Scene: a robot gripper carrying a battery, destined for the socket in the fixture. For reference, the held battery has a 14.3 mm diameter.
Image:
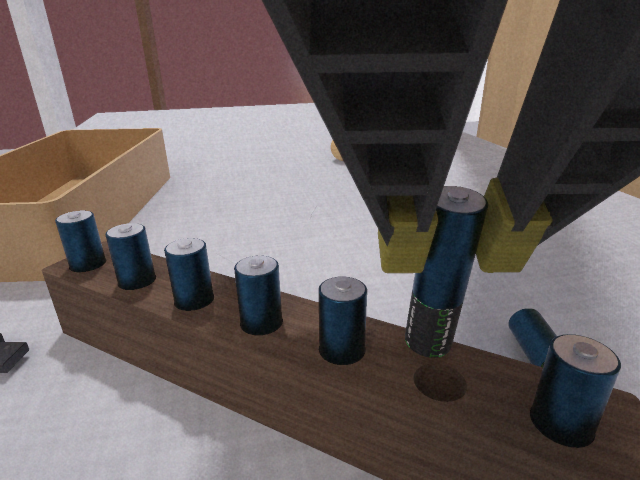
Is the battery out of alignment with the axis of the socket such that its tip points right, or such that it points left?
Left
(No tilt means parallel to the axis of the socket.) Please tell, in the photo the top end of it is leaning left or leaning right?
right
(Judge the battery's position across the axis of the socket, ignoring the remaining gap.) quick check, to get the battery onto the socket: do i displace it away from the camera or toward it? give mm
toward the camera, 13 mm
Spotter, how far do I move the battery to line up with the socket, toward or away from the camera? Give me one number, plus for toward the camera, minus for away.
+13 mm
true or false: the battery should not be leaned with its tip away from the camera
true
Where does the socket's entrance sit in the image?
(439, 381)
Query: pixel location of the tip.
(428, 340)
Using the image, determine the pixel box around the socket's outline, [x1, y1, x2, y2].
[413, 363, 467, 401]
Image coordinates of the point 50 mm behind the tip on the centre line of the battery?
(457, 198)
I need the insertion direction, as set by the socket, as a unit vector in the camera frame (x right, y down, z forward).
[0.01, 0.90, 0.44]
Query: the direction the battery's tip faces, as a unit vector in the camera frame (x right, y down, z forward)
[0.00, 0.82, 0.57]
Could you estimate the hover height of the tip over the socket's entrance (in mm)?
4 mm
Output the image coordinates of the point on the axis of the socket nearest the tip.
(441, 371)
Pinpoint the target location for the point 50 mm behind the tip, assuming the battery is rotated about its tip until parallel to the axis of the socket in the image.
(447, 185)
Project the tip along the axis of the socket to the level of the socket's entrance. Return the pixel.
(426, 349)
